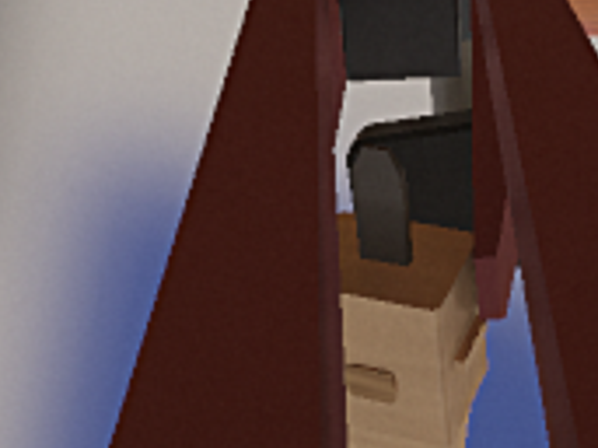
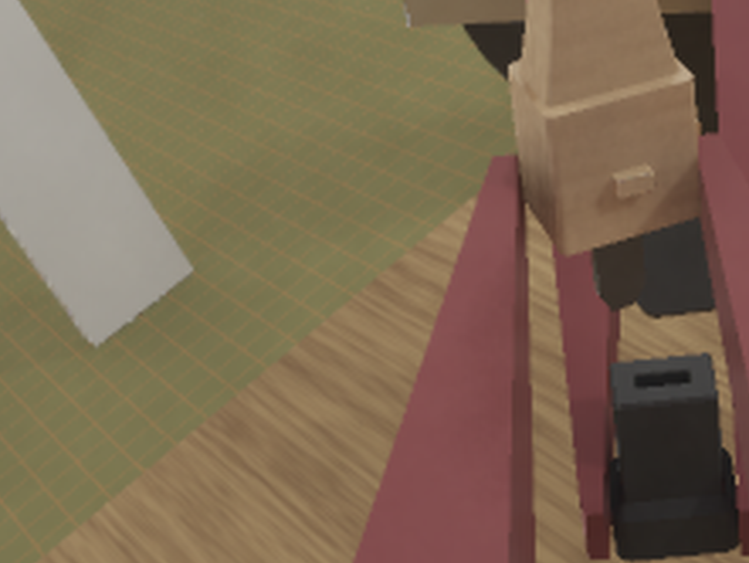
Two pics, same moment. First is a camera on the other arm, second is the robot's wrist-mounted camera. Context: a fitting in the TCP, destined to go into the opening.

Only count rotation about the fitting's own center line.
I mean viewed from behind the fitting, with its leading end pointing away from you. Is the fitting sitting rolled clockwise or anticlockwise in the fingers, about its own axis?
anticlockwise
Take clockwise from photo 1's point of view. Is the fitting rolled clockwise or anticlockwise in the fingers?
clockwise
